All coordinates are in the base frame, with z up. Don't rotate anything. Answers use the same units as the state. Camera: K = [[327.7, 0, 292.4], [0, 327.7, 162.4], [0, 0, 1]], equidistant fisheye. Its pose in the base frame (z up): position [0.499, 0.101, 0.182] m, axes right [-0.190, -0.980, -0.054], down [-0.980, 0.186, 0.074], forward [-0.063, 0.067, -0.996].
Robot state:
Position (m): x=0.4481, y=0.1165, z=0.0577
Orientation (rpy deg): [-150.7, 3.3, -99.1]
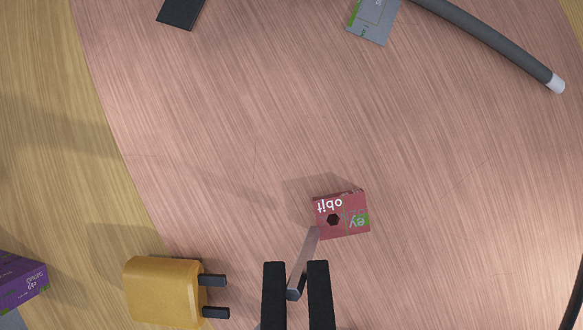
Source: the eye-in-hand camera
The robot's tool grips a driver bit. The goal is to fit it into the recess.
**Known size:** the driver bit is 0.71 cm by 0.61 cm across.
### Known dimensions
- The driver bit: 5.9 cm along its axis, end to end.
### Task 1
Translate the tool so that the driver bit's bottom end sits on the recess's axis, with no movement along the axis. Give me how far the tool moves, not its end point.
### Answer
x=0.0033, y=-0.0110, z=0.0000
